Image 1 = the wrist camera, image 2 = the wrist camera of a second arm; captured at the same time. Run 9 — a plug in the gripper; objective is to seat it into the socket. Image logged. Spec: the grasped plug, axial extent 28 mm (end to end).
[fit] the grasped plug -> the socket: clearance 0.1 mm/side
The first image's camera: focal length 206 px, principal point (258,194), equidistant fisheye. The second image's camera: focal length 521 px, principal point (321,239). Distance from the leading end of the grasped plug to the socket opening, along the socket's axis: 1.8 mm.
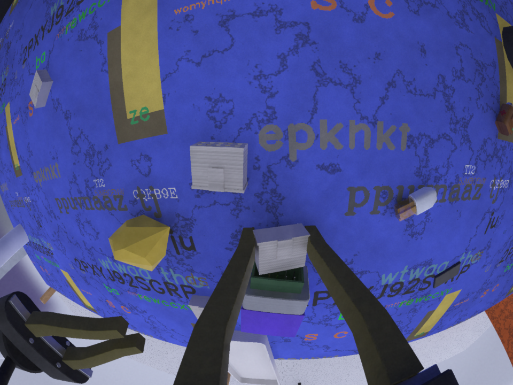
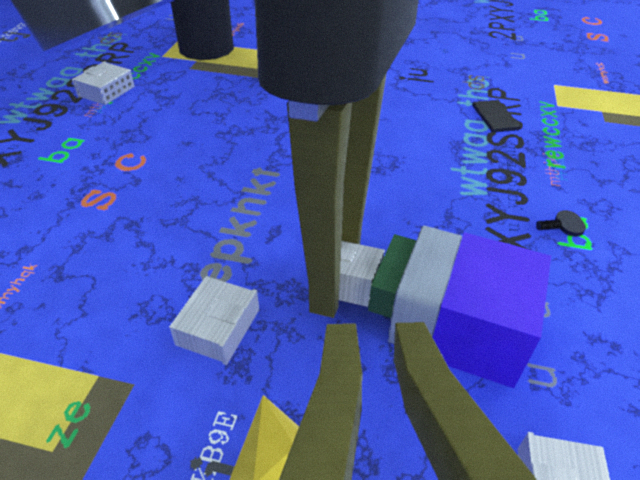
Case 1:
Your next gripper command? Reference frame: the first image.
Tilt the plug's tail end 5 degrees right, pivoting on its leading end. Twist it 18 degrees clockwise, as seen from its tail end. Move the plug 5 mm toward the camera. Then push it straight in.
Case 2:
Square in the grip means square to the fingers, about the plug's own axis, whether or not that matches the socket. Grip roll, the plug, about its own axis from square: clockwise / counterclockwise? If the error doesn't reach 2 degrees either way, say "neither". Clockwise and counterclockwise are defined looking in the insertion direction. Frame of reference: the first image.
Counterclockwise
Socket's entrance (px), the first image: (278,271)
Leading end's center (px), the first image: (279,264)
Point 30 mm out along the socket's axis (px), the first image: (284,237)
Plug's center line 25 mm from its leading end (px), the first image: (281,236)
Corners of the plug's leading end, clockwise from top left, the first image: (255,261), (297,254), (304,266), (259,275)
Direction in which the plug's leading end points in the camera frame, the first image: [0.02, 0.92, 0.39]
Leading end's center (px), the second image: (377,277)
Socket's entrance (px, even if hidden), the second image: (381,271)
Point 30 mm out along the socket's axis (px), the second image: (323,253)
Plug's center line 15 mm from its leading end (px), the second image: (347,270)
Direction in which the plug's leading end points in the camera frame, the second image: [0.96, 0.20, -0.22]
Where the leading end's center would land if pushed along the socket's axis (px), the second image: (380,278)
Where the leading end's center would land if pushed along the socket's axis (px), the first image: (279,266)
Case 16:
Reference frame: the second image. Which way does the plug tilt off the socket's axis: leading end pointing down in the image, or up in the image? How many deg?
Up, 5 degrees
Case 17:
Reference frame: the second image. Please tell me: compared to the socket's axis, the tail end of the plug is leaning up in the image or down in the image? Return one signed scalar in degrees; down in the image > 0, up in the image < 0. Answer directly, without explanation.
5
